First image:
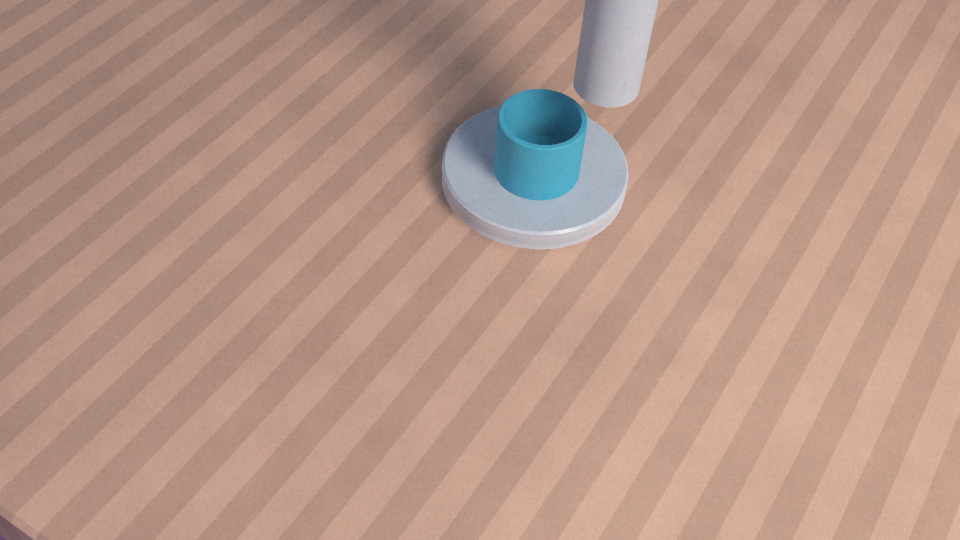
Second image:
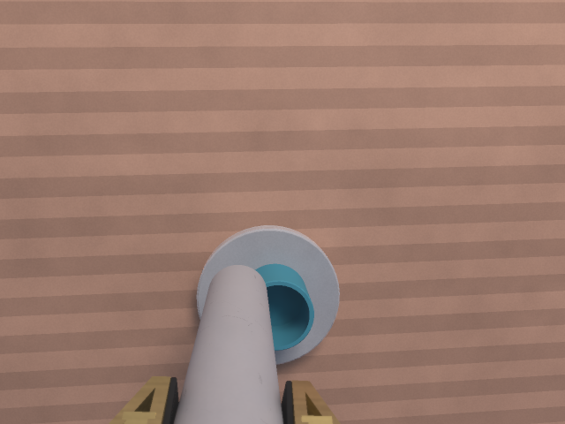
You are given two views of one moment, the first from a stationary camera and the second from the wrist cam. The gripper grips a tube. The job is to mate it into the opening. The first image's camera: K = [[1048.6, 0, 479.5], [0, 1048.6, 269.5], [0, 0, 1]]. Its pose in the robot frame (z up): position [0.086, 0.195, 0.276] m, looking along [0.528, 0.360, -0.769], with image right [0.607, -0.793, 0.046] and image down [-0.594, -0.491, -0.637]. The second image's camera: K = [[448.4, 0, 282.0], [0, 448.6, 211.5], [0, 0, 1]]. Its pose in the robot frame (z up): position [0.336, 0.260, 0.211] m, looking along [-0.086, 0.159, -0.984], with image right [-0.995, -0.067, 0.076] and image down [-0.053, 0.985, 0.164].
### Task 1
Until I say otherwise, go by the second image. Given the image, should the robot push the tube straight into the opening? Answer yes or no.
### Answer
No. Shift the tube 0.015 m to the right and 0.015 m further from the camera. Then slide it straight in.
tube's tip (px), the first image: (606, 85)
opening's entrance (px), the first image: (542, 117)
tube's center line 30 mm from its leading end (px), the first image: (619, 12)
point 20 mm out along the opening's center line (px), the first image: (548, 72)
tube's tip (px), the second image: (237, 293)
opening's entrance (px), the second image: (277, 316)
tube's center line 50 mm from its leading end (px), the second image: (233, 355)
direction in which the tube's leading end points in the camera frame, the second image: [-0.08, -0.16, 0.98]
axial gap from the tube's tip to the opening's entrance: 0.011 m
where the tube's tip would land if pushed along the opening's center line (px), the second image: (238, 284)
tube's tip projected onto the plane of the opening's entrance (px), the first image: (602, 109)
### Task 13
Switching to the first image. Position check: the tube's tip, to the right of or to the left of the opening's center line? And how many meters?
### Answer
right, 0.020 m
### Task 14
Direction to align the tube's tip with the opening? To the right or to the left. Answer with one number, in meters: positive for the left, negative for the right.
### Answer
0.020
